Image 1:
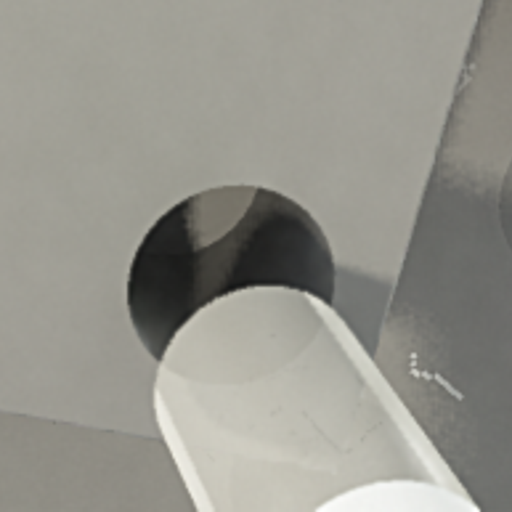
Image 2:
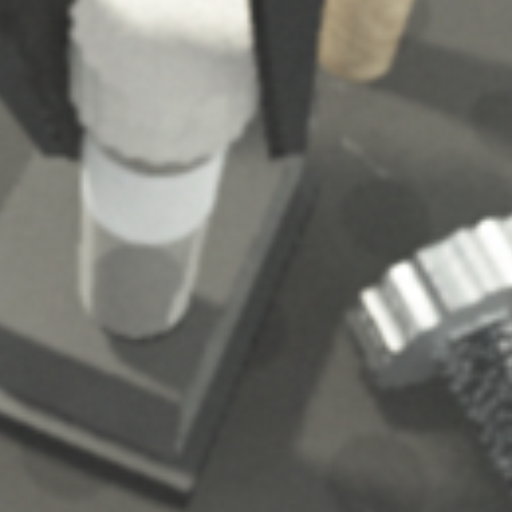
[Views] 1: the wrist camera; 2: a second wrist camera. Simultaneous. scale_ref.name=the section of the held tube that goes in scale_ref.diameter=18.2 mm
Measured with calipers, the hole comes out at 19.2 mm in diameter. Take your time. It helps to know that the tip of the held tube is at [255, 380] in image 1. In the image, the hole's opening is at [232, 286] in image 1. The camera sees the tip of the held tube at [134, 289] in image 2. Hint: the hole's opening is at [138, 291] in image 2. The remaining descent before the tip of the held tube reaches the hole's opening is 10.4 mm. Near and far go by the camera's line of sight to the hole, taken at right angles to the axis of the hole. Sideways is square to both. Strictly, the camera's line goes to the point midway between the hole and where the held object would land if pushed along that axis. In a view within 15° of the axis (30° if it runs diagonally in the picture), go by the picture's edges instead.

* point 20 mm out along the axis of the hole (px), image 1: [280, 380]
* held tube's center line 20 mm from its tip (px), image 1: [321, 493]
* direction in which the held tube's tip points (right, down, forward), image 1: [-0.22, -0.20, 0.95]
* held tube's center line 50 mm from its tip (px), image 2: [157, 128]
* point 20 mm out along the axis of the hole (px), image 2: [139, 239]
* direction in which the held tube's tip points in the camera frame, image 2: [-0.23, 0.48, 0.85]
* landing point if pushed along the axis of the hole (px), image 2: [134, 314]
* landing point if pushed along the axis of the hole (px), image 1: [231, 331]

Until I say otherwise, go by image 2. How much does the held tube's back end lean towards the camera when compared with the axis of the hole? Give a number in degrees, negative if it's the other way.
1

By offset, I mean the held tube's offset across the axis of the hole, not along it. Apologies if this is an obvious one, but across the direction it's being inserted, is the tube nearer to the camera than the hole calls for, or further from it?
nearer

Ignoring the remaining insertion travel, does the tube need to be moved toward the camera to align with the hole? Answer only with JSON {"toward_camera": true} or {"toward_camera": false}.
{"toward_camera": false}

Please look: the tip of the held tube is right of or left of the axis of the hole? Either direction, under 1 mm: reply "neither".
neither

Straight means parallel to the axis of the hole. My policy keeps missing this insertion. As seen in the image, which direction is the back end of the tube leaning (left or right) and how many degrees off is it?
Right, 3 degrees

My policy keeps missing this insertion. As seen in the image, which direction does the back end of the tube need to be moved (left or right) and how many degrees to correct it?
Left, 3 degrees

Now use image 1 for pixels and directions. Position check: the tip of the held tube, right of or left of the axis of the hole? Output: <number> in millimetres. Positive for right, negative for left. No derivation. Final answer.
-1.9
